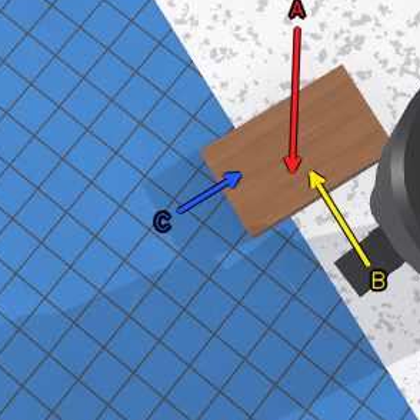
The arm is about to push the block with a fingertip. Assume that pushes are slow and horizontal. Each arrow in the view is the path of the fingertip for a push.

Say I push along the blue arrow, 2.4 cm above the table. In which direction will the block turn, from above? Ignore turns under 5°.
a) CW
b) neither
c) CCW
b
